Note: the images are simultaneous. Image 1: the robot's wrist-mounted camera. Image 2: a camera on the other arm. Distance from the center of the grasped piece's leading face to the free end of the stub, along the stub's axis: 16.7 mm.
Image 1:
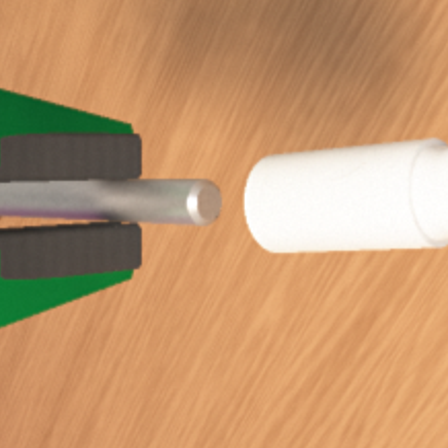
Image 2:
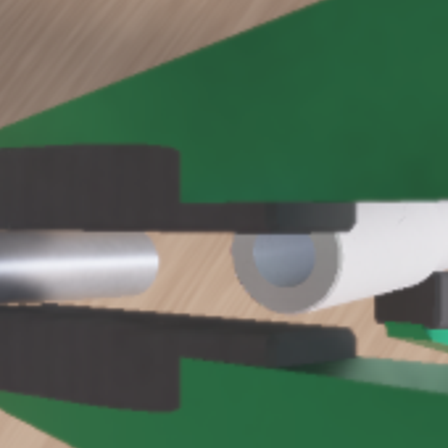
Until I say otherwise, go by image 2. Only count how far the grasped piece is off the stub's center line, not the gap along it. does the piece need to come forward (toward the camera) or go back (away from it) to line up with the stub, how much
back, 5 mm
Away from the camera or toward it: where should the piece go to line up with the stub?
Away from it
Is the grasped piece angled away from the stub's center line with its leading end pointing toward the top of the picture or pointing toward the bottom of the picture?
down
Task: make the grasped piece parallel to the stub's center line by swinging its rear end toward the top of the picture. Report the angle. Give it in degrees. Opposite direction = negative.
-4
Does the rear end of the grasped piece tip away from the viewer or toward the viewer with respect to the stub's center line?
away
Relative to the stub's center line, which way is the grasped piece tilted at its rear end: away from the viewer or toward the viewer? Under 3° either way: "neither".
neither
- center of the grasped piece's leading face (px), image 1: [275, 203]
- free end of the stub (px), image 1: [209, 202]
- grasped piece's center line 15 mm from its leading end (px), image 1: [377, 196]
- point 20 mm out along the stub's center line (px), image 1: [323, 205]
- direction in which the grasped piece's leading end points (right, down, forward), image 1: [-0.83, 0.09, 0.55]
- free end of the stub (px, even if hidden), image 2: [134, 261]
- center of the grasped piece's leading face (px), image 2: [283, 254]
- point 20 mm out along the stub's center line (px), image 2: [257, 256]
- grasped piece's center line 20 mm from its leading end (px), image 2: [378, 236]
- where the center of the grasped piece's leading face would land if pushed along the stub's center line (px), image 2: [181, 258]
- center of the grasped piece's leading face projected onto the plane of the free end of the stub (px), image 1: [181, 201]
